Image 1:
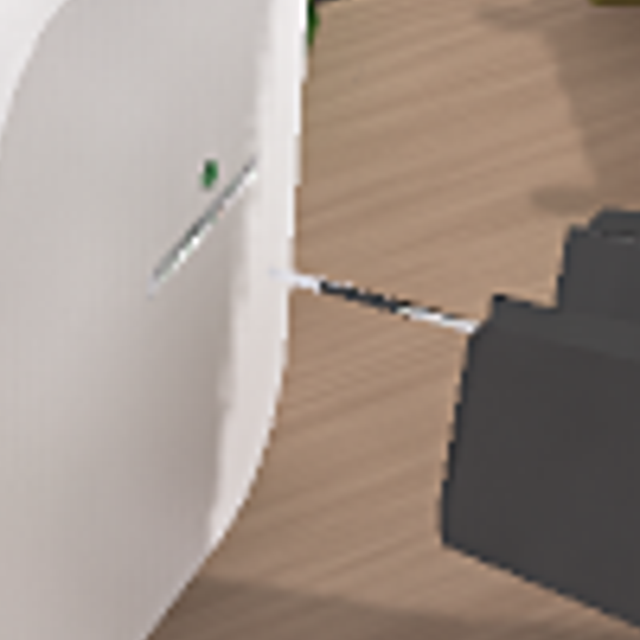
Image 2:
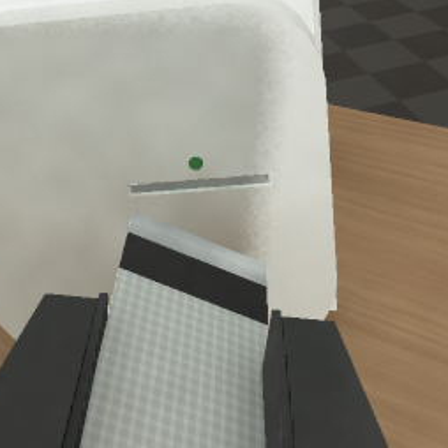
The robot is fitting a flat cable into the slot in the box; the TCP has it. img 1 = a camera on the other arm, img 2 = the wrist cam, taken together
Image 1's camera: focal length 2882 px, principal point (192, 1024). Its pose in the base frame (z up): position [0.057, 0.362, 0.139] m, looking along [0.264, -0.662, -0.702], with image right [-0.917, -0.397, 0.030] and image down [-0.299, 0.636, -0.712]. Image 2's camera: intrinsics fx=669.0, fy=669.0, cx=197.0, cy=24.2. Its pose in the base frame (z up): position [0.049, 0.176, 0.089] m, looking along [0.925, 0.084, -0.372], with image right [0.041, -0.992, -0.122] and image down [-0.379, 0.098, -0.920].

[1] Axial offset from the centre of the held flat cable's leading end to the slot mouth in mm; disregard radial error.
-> 8 mm
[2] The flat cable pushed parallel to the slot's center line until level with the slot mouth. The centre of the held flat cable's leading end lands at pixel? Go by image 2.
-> (201, 200)
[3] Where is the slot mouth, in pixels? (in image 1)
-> (205, 222)
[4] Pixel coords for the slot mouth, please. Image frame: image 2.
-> (199, 185)
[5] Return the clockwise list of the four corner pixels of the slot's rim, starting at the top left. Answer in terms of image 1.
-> (258, 154), (257, 171), (149, 295), (150, 277)
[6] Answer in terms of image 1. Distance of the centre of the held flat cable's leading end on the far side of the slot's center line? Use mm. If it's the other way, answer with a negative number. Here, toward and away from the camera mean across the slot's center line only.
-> 1
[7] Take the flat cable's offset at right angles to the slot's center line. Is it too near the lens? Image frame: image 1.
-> No
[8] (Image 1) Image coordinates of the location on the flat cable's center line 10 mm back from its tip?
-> (436, 317)
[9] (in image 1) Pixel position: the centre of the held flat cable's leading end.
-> (308, 280)
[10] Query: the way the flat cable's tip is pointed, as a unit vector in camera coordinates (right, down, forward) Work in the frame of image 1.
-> [-0.90, -0.33, 0.27]
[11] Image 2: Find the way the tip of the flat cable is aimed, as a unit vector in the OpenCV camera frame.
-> [0.07, -0.40, 0.91]
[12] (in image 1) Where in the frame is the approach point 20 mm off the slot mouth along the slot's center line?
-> (464, 286)
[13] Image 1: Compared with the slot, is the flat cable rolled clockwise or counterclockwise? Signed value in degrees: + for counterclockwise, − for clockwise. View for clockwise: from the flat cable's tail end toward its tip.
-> -31
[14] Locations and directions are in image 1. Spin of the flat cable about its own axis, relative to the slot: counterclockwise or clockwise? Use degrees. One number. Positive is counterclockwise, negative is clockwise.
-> -31
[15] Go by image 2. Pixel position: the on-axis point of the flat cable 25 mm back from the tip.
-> (182, 417)
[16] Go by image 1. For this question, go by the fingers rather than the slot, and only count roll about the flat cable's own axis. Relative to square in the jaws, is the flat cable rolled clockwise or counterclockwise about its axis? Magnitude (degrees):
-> clockwise, 19°
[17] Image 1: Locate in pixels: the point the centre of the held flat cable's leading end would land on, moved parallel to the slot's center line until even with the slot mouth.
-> (204, 254)
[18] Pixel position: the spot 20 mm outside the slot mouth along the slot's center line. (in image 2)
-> (192, 290)
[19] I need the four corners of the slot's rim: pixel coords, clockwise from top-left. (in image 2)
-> (129, 186), (268, 175), (269, 183), (130, 194)
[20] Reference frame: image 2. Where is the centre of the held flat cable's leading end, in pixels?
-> (199, 239)
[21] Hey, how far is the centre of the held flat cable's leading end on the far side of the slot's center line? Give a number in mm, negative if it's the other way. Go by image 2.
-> 3
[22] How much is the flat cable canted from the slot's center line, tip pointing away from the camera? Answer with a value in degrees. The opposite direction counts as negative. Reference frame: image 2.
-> -1
